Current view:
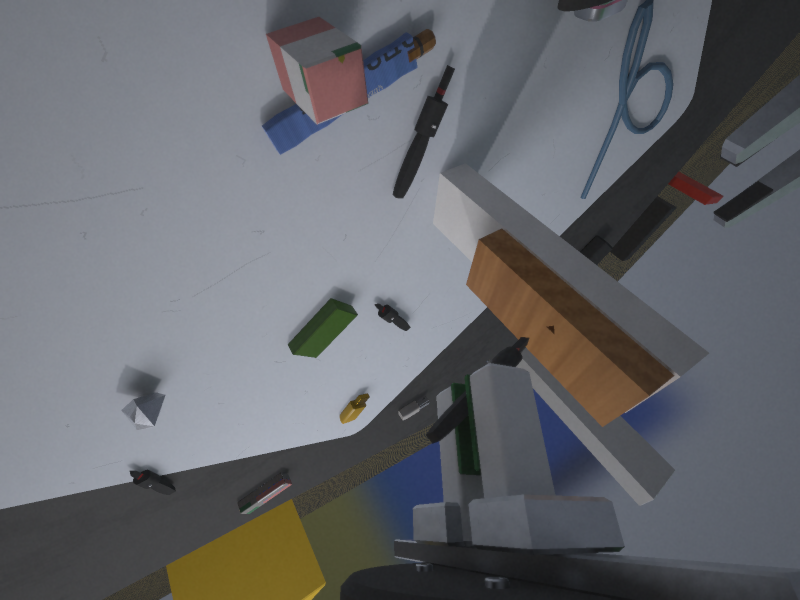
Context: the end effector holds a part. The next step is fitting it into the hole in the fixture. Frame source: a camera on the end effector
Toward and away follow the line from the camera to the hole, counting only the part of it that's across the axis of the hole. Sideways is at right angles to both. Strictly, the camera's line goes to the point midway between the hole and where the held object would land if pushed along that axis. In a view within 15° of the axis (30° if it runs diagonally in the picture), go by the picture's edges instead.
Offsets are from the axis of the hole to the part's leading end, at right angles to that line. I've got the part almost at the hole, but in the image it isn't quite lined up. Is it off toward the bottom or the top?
top
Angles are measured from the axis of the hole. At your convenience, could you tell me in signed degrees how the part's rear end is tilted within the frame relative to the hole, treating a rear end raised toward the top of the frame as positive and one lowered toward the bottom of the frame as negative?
-10°
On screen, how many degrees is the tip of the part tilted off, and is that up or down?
10°, up
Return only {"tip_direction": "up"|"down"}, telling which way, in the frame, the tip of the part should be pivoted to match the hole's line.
{"tip_direction": "down"}
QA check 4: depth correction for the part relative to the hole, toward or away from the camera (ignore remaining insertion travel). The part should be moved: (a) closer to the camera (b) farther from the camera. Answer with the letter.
b
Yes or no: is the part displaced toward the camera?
Yes
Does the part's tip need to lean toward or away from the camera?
It needs to lean toward the camera.
